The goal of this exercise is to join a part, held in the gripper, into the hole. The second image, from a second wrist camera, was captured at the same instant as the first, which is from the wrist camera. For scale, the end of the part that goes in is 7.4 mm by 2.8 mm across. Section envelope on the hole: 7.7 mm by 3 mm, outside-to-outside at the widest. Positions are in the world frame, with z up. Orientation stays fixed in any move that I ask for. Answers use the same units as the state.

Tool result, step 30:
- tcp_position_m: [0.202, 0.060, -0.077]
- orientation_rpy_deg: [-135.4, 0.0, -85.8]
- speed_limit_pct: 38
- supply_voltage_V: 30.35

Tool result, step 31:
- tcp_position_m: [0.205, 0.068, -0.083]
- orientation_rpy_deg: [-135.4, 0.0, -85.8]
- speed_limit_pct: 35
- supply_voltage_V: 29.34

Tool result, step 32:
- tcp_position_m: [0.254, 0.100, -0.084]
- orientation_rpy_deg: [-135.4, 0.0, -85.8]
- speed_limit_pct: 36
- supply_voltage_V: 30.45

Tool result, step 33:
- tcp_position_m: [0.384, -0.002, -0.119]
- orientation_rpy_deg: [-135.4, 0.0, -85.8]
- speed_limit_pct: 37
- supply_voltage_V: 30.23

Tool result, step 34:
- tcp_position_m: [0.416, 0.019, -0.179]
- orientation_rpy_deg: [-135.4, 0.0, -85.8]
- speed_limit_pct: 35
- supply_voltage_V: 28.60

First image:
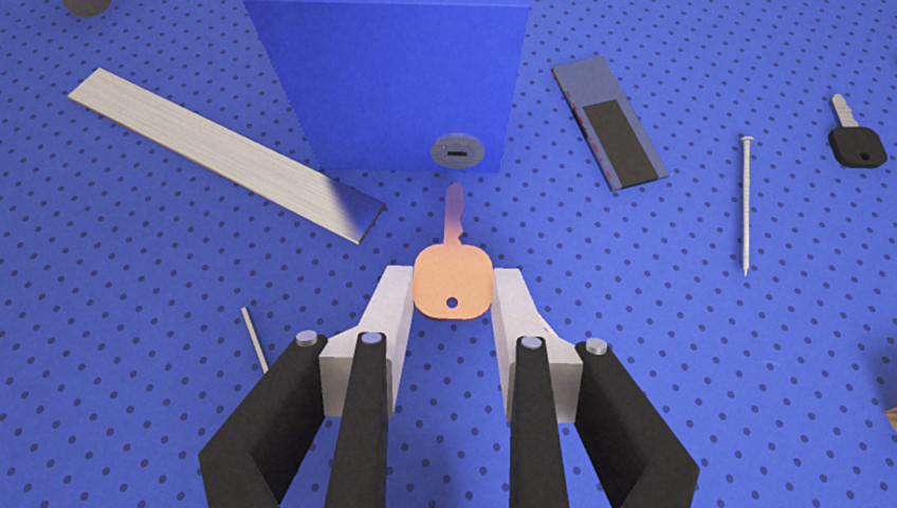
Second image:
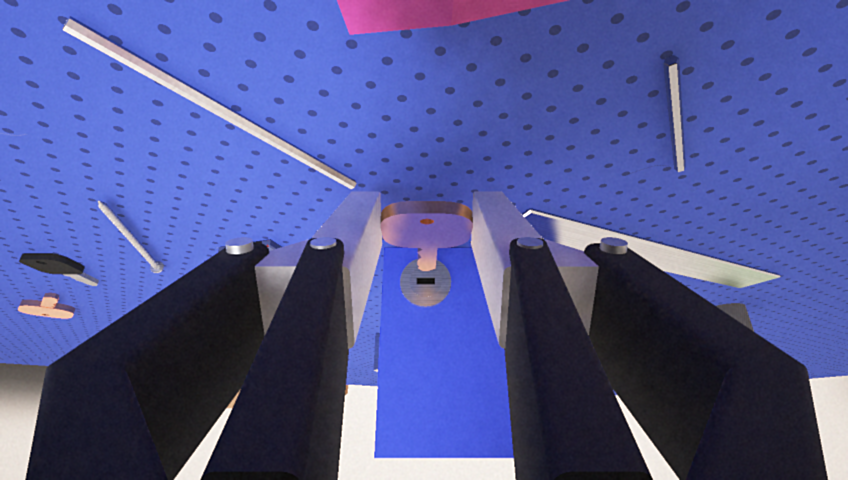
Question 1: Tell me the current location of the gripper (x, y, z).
[0.416, 0.019, -0.179]
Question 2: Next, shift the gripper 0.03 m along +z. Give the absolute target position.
[0.416, 0.019, -0.149]
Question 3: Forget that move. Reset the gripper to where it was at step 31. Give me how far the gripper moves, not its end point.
[-0.211, 0.049, 0.096]
